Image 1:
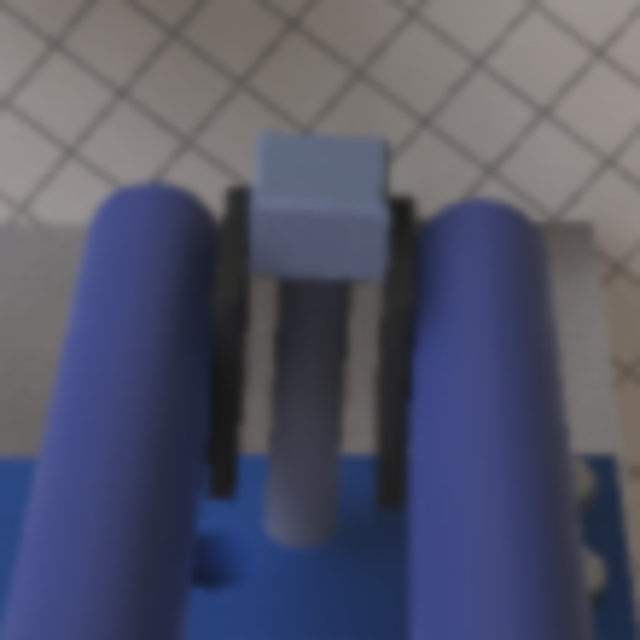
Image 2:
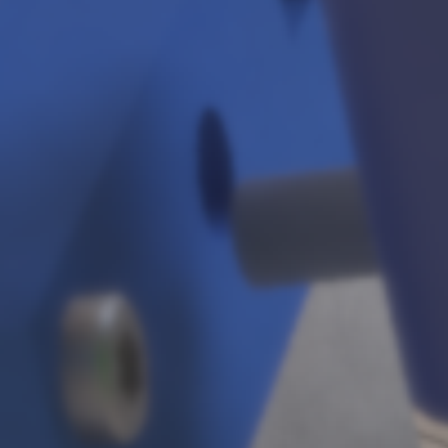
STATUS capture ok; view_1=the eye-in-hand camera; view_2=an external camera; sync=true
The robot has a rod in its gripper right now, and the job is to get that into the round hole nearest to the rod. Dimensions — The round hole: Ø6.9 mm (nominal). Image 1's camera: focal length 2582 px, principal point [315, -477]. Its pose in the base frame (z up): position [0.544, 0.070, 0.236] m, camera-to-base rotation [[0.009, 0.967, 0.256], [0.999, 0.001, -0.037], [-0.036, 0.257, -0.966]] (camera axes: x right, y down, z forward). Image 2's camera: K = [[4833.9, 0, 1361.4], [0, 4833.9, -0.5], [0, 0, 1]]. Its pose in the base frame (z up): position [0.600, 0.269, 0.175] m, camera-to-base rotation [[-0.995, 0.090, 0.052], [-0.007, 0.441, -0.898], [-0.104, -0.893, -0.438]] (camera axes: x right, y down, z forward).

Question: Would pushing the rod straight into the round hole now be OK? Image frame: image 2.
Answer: No. Swing the rod's back end 6° further from the camera, pivoting on its tip. Move the rod 3.1 mm toward the top of the picture and 5.7 mm further from the camera. Then push it straight in.
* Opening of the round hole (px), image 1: [215, 559]
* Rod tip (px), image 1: [300, 522]
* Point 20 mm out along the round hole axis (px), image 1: [205, 325]
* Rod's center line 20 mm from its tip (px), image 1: [314, 297]
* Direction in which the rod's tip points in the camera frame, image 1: [-0.05, 0.95, 0.32]
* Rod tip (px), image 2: [252, 234]
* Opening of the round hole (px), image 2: [216, 174]
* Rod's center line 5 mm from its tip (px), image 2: [349, 222]
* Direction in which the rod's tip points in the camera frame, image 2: [-0.98, 0.12, 0.14]
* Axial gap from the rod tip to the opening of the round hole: 3.1 mm
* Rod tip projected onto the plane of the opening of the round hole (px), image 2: [190, 240]
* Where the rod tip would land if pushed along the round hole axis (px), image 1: [301, 558]
